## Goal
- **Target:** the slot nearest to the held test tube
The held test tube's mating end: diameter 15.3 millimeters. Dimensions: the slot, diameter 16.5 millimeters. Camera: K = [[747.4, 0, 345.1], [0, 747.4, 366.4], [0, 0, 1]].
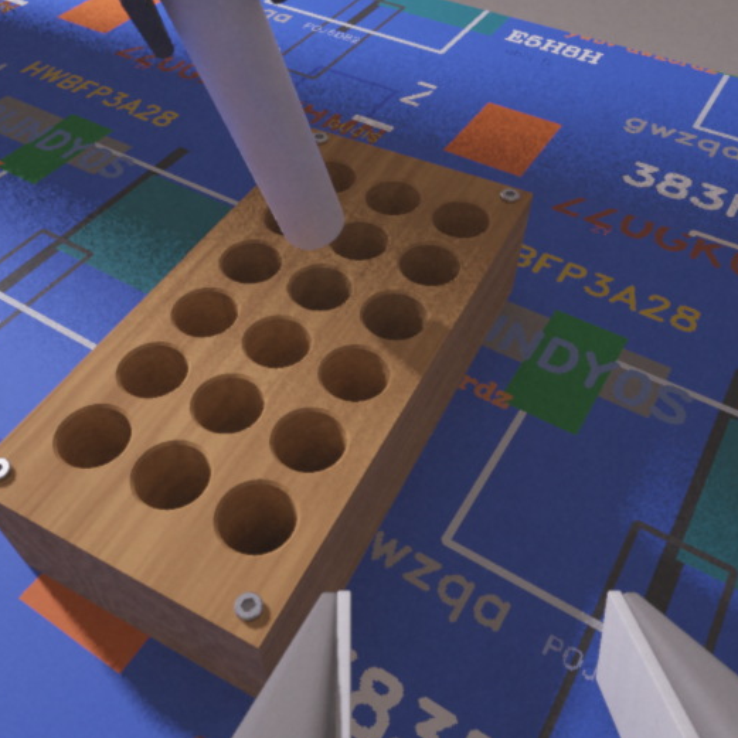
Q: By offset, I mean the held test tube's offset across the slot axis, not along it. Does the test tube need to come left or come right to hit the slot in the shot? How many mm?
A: Right, 0.7 mm
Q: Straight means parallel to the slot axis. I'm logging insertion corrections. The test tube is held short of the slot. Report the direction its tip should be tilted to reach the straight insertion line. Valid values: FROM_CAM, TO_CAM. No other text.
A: TO_CAM
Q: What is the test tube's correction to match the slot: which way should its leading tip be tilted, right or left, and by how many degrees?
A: Left, 13.5 degrees
